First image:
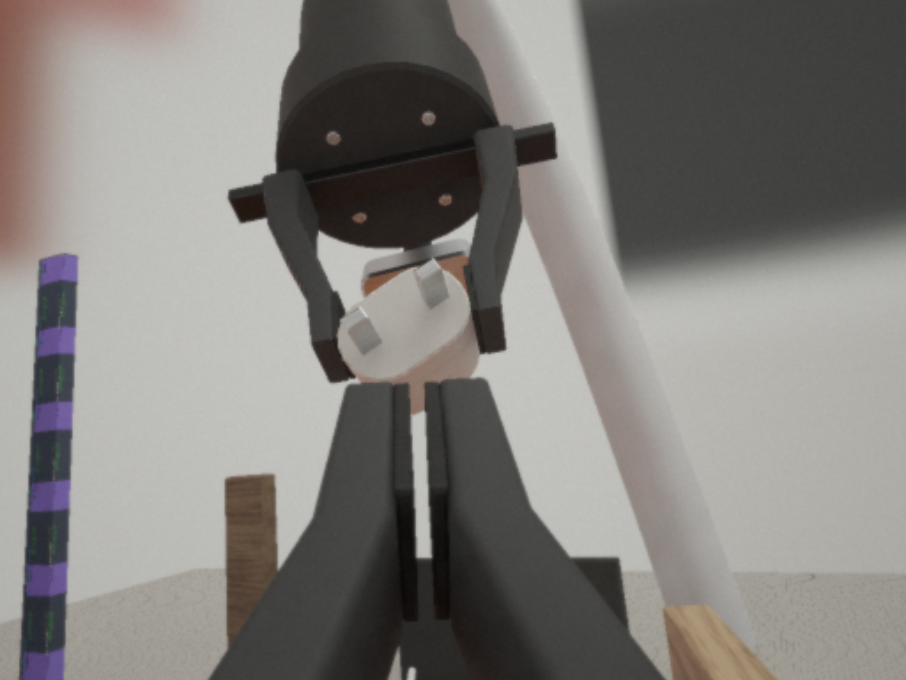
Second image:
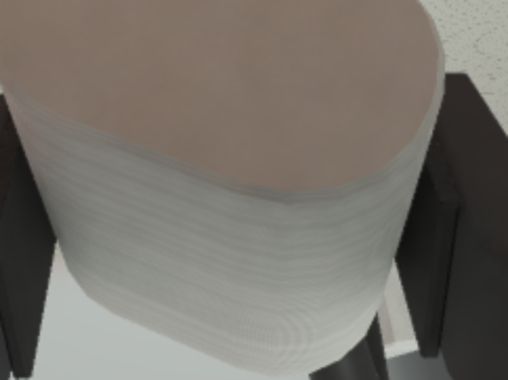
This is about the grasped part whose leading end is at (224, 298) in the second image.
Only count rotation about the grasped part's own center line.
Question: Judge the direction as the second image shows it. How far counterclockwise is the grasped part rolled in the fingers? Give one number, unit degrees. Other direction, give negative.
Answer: -25
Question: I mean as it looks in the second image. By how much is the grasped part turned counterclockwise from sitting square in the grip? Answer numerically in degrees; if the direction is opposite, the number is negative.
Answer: -25
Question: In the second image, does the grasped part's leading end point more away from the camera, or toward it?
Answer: away
